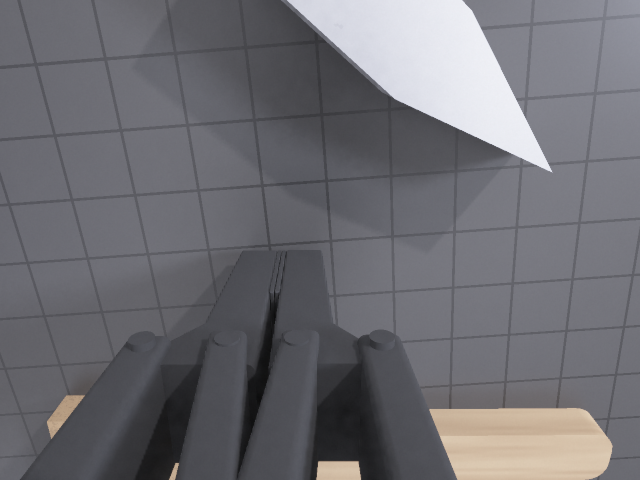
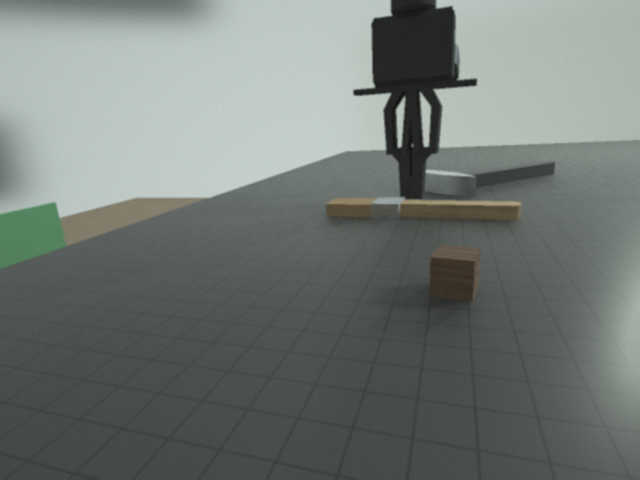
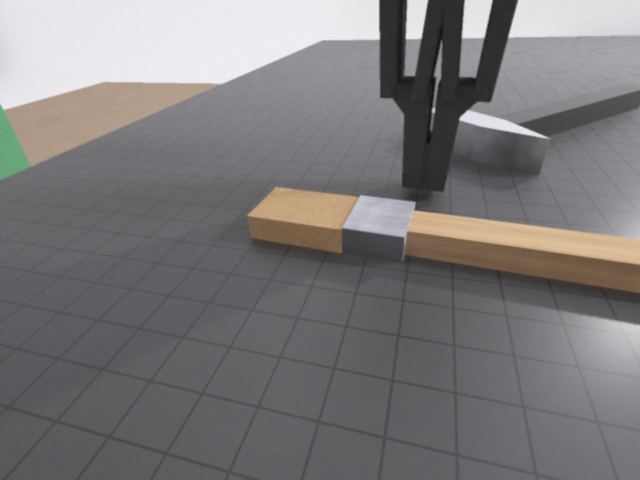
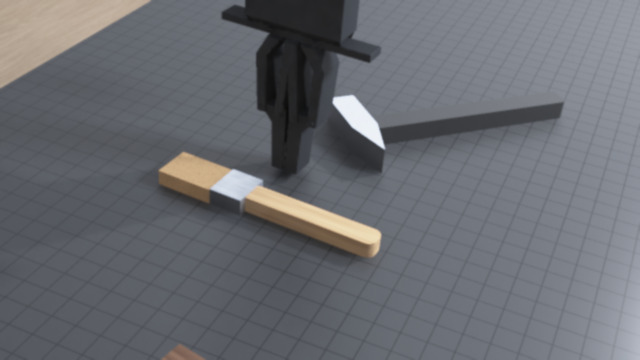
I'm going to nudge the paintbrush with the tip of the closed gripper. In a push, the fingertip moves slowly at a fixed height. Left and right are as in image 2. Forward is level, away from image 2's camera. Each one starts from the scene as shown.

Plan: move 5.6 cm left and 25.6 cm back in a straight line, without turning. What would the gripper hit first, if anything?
The paintbrush

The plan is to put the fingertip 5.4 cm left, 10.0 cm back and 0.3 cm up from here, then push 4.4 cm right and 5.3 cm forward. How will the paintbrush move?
It slides along with almost no turn.

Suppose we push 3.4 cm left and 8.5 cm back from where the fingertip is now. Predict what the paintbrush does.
It slides, and turns counterclockwise by about 35° (seen from above).

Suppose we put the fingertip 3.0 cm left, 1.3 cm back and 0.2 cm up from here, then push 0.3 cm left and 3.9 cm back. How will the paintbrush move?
It slides, and turns counterclockwise by about 15° (seen from above).

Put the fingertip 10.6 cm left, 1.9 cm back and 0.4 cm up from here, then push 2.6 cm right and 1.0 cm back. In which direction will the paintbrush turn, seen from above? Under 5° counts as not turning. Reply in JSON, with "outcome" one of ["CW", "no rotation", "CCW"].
{"outcome": "no rotation"}

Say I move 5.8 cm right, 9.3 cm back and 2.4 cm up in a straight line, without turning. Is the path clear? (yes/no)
yes

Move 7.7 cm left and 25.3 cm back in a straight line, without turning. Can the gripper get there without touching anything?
No.

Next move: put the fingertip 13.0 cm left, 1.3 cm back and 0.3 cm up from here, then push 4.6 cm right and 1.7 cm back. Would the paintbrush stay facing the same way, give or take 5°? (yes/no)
yes

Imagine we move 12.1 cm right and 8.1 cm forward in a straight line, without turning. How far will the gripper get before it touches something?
About 4.5 cm
